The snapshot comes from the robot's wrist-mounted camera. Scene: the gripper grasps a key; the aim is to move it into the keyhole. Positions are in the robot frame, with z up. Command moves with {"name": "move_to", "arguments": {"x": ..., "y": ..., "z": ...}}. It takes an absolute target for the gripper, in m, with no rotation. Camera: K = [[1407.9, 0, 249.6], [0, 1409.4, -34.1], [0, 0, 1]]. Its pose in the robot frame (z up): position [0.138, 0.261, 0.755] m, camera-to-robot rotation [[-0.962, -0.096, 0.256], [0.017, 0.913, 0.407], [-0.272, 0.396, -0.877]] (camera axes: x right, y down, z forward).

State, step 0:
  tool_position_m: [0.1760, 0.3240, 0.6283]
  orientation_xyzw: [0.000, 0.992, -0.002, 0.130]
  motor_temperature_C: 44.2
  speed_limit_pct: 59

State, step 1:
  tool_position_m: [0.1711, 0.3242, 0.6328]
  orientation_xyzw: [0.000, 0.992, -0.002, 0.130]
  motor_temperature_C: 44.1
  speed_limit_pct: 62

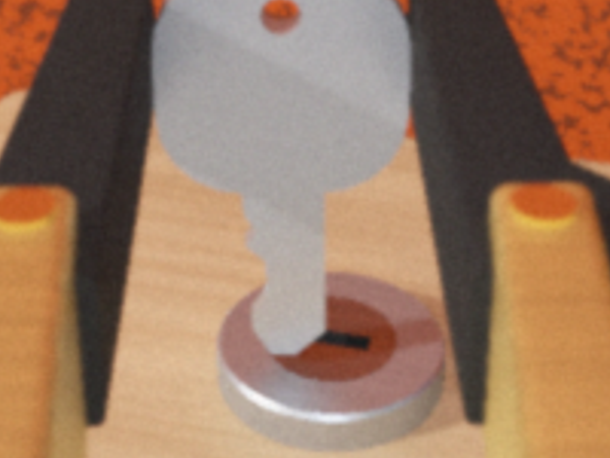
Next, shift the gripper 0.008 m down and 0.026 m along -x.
{"name": "move_to", "arguments": {"x": 0.1451, "y": 0.3242, "z": 0.6248}}

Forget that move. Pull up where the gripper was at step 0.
[0.1760, 0.3240, 0.6283]

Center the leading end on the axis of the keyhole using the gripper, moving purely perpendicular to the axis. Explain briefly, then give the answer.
Now at [0.1711, 0.3242, 0.6328]
Move by [-0.0041, 0.0000, -0.0052]
x: 0.1711 - 0.0041 = 0.1670
y: 0.3242 + 0.0000 = 0.3242
z: 0.6328 - 0.0052 = 0.6276
So: {"name": "move_to", "arguments": {"x": 0.1670, "y": 0.3242, "z": 0.6276}}
